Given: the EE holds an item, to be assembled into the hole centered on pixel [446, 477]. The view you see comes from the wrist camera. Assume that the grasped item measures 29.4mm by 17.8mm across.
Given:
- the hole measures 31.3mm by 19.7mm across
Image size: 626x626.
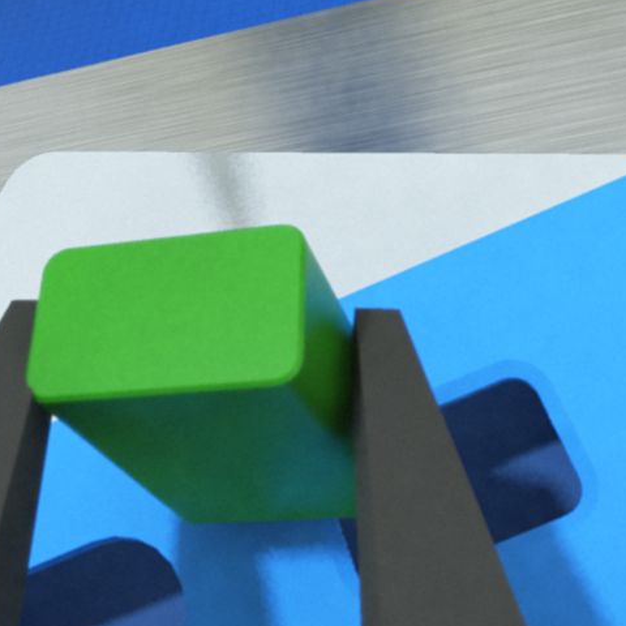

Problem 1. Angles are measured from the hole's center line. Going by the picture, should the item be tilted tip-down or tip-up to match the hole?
tip-up
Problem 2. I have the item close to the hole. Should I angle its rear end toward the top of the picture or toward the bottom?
Bottom
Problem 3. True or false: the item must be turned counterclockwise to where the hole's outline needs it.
True
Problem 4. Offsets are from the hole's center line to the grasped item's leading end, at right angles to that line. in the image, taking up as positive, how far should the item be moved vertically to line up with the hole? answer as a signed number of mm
-3.6 mm
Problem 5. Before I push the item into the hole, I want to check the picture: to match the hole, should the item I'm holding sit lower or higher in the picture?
lower
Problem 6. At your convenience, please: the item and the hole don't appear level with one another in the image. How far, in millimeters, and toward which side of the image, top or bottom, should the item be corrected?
Toward the bottom, 3.6 mm
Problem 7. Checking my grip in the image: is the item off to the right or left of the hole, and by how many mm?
Left, 20.9 mm
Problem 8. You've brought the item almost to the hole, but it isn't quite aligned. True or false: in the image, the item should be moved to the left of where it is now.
False
